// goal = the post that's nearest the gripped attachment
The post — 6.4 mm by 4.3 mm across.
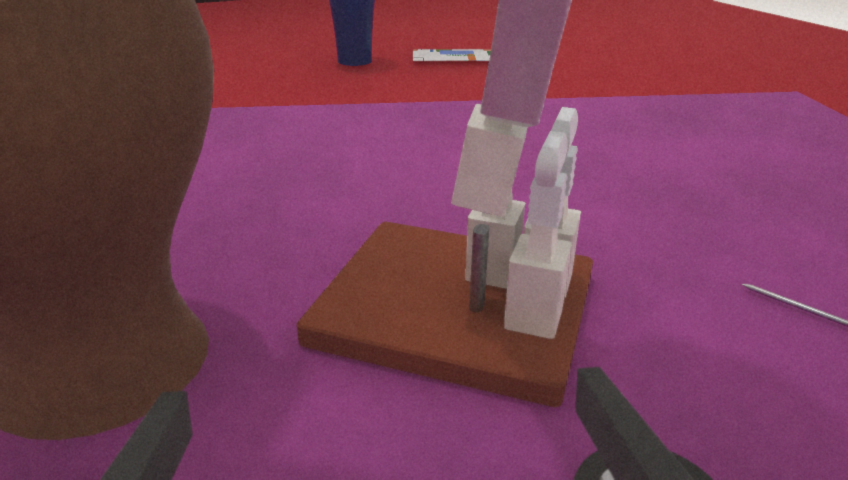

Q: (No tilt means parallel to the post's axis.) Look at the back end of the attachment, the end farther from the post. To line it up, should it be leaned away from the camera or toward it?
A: Away
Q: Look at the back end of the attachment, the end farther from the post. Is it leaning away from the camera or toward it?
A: Toward it
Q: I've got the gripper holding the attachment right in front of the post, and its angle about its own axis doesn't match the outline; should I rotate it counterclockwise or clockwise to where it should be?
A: Rotate it 7.5° clockwise.
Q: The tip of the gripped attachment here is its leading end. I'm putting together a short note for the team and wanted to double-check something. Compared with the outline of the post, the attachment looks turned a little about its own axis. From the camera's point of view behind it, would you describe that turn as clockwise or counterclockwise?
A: Counterclockwise
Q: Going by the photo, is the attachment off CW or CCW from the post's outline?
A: It's off 7.5° CCW.
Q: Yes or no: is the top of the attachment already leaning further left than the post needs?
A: no
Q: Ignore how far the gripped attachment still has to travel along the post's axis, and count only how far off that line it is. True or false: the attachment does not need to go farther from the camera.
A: True
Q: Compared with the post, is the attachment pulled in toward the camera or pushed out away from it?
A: Pushed out
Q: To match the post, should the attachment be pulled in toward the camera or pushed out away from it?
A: Pulled in
